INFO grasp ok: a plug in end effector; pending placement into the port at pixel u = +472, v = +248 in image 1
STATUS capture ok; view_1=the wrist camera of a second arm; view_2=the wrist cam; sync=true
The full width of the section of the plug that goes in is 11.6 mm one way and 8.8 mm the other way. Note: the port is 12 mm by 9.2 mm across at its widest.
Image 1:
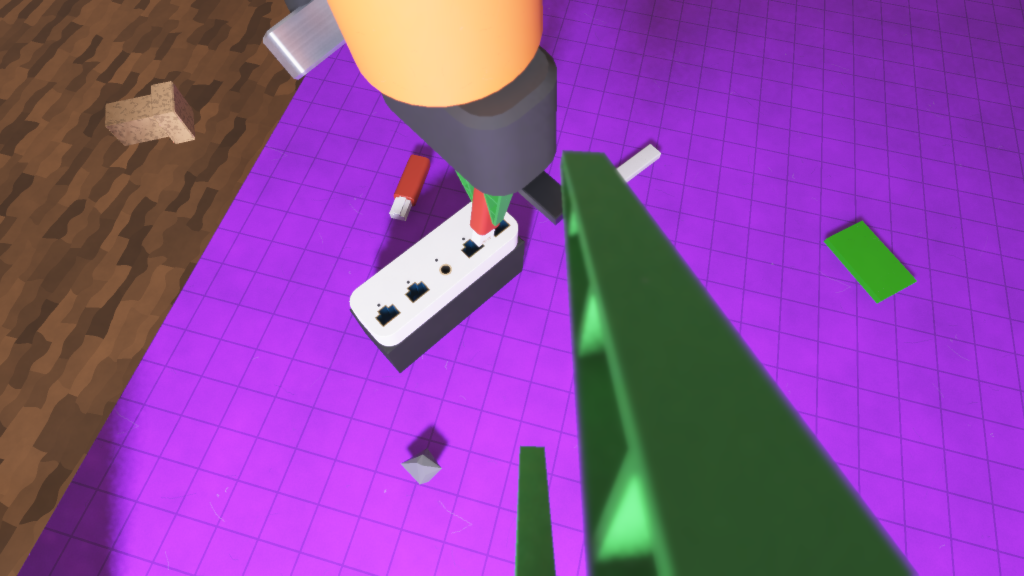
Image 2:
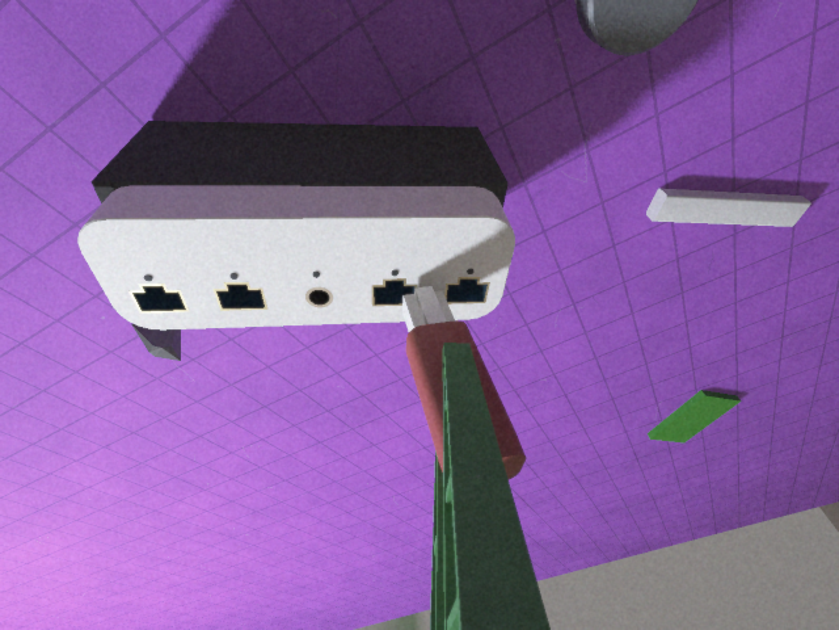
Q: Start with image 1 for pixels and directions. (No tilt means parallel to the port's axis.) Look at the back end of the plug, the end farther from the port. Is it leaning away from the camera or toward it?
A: Away
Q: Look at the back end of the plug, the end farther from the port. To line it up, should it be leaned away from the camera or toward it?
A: Toward it
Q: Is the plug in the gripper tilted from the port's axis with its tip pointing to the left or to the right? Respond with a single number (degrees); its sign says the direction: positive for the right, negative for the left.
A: -7
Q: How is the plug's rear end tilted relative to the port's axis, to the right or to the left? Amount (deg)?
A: 7° right
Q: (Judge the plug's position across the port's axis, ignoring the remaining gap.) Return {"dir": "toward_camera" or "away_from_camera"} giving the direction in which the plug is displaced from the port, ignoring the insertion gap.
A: {"dir": "away_from_camera"}
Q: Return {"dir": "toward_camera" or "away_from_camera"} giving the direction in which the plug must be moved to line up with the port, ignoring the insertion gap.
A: {"dir": "toward_camera"}
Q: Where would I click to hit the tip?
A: (482, 238)
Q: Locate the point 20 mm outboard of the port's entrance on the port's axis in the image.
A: (471, 231)
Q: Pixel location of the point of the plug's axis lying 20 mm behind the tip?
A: (485, 219)
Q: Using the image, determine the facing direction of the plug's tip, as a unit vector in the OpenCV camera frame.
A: [-0.13, 0.50, 0.85]
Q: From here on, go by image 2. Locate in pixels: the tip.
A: (421, 300)
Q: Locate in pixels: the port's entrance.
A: (394, 295)
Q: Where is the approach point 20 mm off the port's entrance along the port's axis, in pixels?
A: (399, 345)
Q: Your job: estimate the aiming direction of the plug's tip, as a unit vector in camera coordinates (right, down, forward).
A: [-0.25, -0.69, 0.68]
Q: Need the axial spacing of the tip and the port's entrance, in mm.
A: 2.5
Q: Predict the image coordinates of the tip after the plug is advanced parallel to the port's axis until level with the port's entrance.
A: (420, 295)
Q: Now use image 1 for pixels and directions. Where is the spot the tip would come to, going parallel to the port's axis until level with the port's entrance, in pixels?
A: (482, 240)
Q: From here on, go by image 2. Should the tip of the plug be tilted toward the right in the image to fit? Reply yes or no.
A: yes
